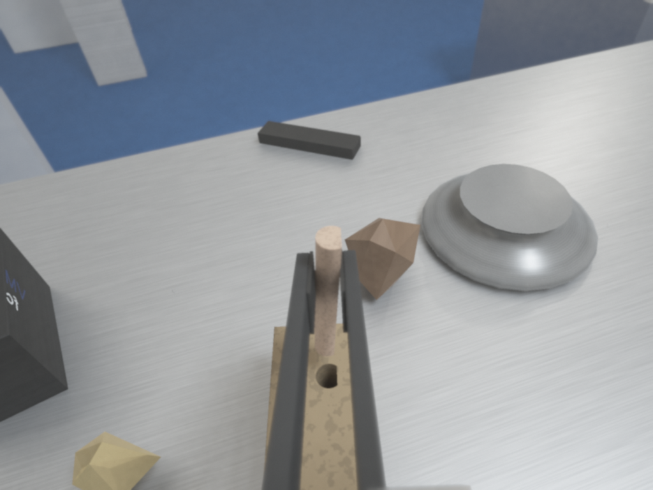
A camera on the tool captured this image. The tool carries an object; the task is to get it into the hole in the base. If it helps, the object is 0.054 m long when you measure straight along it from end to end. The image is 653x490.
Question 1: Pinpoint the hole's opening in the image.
(328, 375)
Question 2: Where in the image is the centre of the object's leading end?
(326, 345)
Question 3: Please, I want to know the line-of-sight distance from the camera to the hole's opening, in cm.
16.6 cm
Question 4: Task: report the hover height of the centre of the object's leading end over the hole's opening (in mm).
11.4 mm
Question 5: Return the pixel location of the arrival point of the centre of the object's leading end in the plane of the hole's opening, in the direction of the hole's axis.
(328, 361)
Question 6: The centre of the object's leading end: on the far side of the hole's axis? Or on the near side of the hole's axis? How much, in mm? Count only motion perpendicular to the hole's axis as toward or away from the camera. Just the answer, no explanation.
far side, 5.7 mm
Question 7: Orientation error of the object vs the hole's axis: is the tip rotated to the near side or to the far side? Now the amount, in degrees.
far side, 0.8°
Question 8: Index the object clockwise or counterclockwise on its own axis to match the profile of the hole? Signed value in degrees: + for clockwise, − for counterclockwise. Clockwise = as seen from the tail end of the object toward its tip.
0.0
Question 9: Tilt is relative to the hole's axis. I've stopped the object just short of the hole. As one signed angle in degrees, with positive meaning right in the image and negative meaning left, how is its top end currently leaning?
4.8°
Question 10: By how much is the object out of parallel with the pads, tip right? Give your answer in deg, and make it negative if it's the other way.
-4.8
